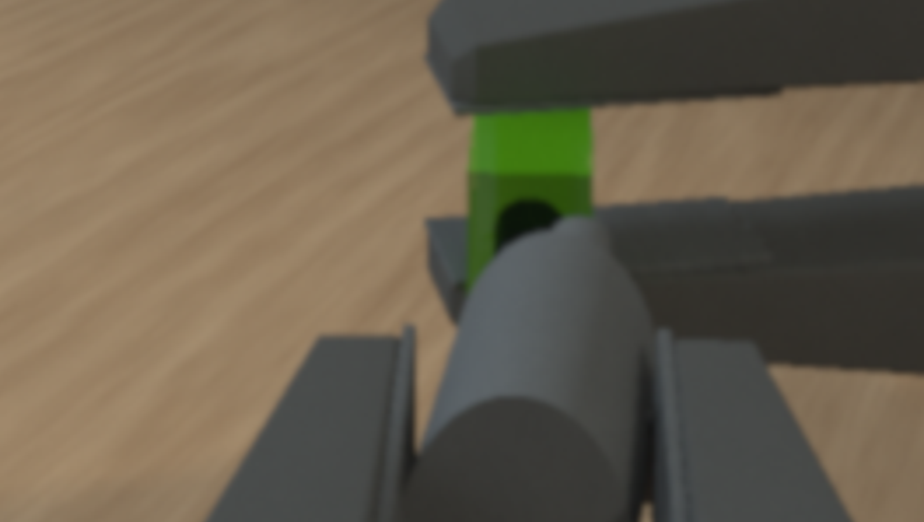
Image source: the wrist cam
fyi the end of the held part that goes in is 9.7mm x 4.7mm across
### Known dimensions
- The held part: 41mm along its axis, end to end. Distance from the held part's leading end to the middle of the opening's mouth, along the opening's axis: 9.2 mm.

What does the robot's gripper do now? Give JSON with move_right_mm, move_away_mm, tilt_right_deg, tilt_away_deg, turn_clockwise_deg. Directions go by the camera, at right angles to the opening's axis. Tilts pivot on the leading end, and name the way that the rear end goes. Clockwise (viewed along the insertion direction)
{"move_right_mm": -3.9, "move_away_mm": 3.1, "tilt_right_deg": 6, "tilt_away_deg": 0, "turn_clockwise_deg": 0}
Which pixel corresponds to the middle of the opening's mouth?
(529, 260)
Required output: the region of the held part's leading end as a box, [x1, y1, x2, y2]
[549, 217, 610, 327]
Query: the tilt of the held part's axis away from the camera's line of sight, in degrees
26°
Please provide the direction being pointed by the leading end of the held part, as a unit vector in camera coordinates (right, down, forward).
[0.08, -0.39, 0.92]
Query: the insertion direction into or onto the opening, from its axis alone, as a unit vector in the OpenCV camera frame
[-0.03, -0.39, 0.92]
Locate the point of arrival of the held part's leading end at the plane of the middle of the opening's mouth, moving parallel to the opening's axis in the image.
(578, 224)
